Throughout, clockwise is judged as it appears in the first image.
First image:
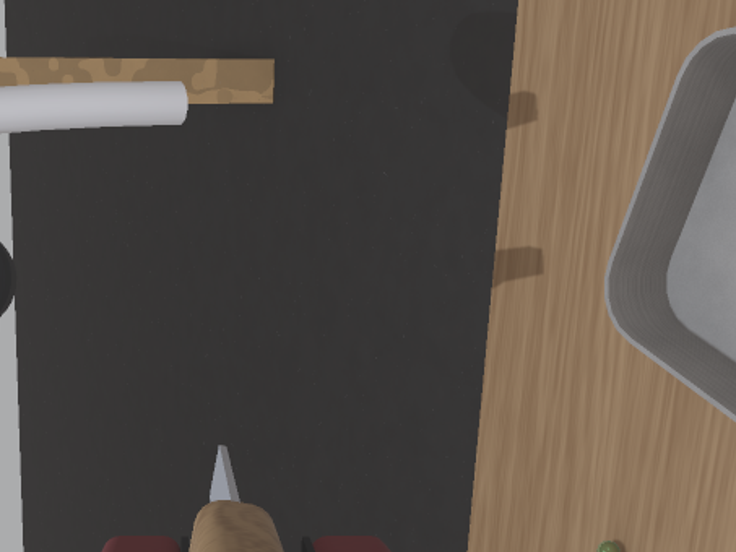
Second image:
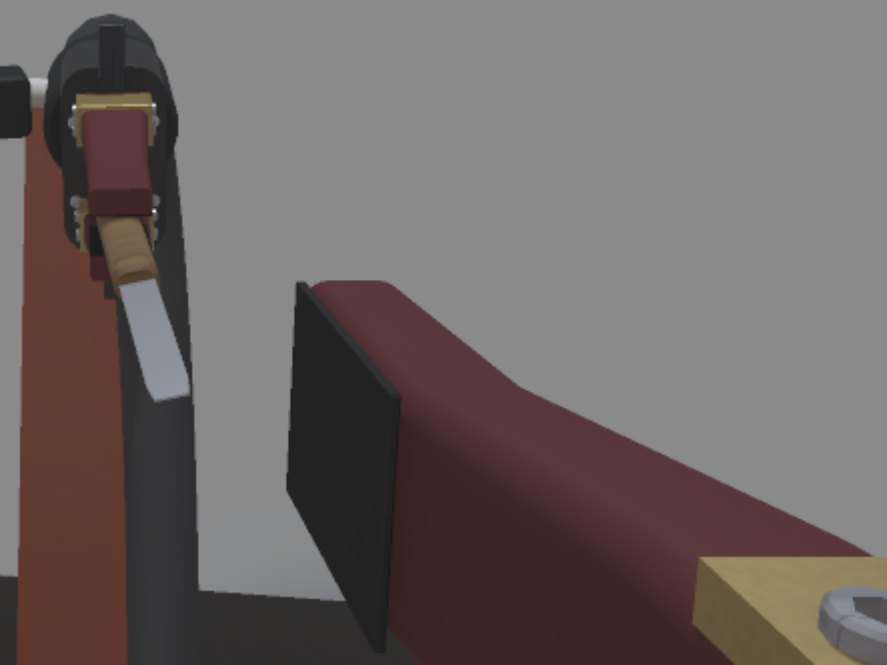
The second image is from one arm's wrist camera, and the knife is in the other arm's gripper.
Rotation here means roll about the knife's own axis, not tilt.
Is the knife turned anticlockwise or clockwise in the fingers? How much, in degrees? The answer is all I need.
Clockwise, 10 deg
